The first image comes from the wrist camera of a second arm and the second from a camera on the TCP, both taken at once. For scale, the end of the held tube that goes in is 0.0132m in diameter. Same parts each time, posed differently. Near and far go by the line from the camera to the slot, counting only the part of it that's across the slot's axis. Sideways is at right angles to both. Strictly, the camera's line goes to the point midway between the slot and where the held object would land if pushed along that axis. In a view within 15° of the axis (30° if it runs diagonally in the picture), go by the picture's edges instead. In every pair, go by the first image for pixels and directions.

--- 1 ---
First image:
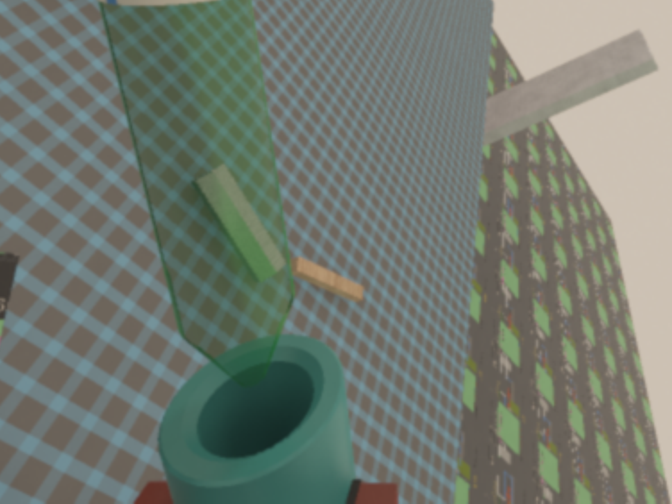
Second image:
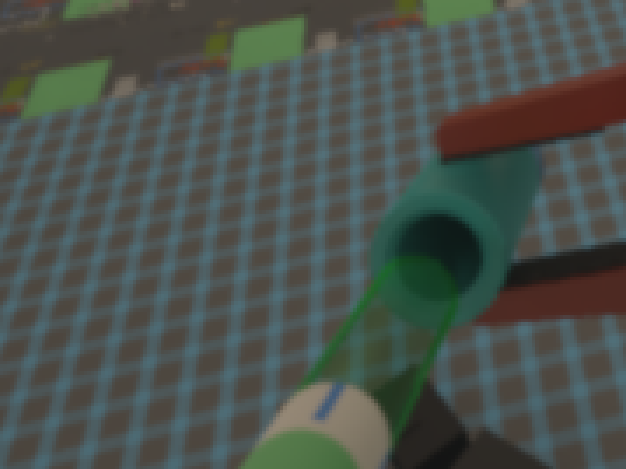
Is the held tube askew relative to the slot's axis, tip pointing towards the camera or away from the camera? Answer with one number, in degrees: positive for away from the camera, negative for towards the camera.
0.0
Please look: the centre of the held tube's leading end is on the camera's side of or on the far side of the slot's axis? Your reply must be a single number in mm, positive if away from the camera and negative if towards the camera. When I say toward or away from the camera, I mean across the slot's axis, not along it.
0
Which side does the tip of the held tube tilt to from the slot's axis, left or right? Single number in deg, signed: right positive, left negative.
0.0
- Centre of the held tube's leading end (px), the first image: (252, 376)
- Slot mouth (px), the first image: (256, 397)

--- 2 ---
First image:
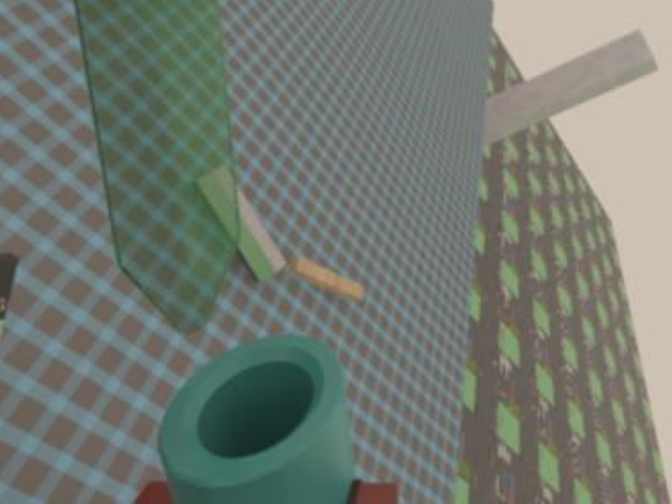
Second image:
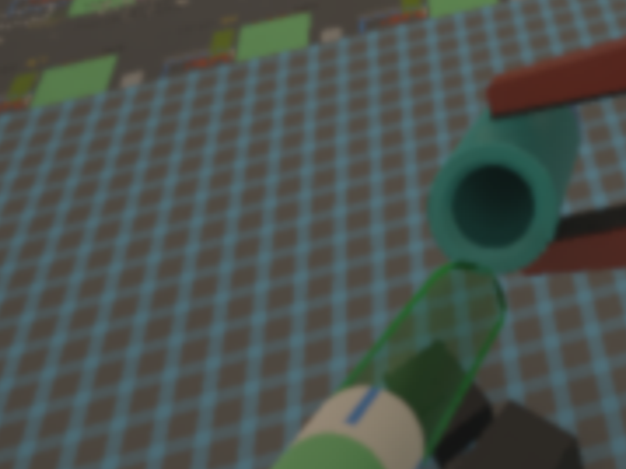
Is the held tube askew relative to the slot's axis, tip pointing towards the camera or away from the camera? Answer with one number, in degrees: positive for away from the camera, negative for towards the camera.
-3.0
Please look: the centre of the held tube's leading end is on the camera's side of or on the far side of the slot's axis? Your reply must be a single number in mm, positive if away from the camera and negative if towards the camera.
5
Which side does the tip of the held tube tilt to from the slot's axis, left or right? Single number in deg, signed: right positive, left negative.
-3.8
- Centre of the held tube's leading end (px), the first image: (192, 325)
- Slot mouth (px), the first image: (256, 397)

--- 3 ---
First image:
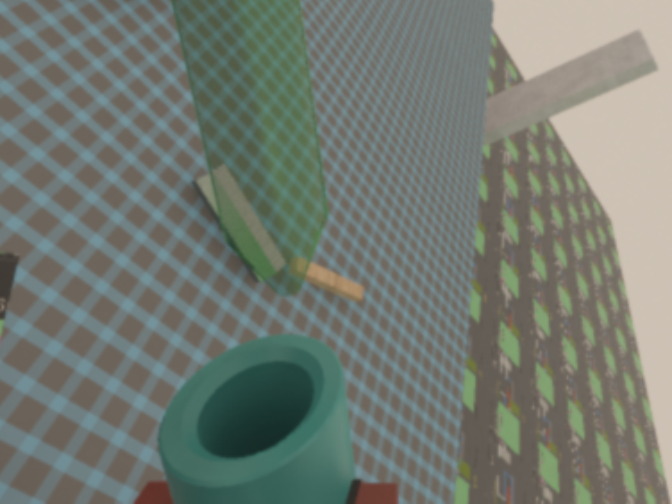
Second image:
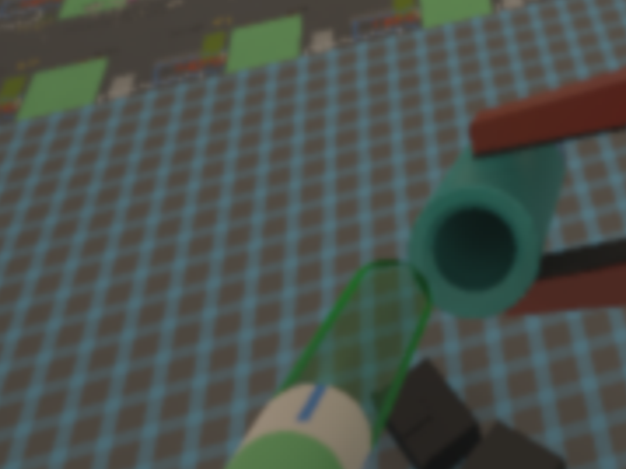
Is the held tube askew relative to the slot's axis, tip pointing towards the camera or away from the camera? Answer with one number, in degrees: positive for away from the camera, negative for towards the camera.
2.0
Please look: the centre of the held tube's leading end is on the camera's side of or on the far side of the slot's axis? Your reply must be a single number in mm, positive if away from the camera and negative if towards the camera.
7
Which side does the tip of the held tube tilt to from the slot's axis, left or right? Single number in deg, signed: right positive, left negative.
1.0
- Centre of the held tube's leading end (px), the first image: (289, 288)
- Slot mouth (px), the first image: (256, 397)

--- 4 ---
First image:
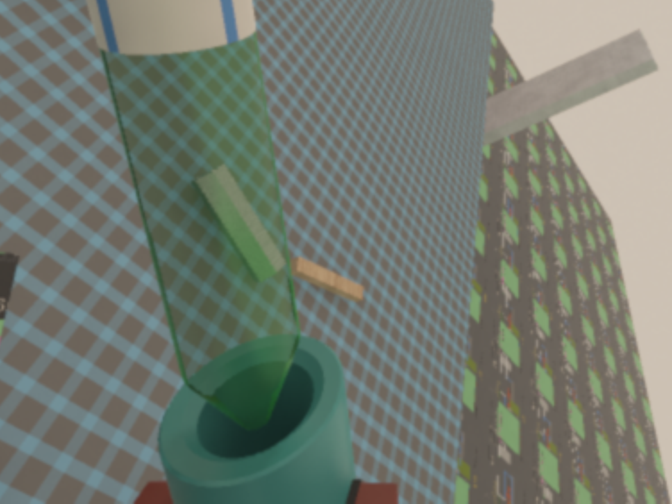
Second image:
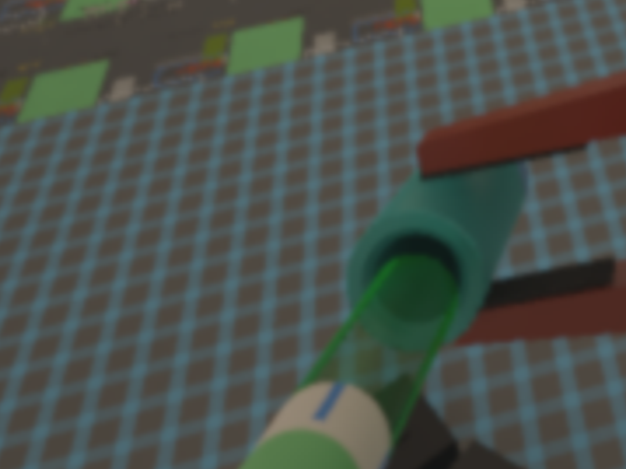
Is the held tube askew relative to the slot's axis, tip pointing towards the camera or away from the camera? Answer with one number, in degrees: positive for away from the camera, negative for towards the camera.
0.0
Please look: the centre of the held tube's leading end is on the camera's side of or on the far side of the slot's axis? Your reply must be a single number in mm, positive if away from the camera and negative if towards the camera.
-3
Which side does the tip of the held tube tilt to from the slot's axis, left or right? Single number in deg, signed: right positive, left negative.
0.0
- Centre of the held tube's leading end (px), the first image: (256, 418)
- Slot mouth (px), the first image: (256, 397)
